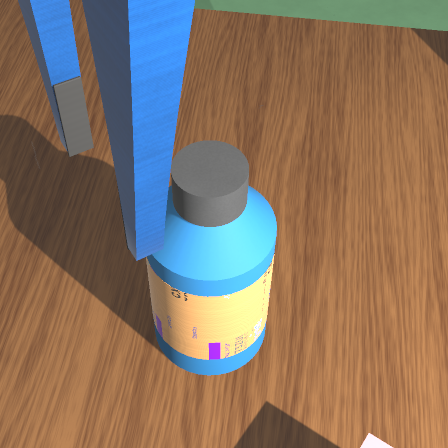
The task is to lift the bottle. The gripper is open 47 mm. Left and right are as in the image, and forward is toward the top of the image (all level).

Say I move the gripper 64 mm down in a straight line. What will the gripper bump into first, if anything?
Nothing
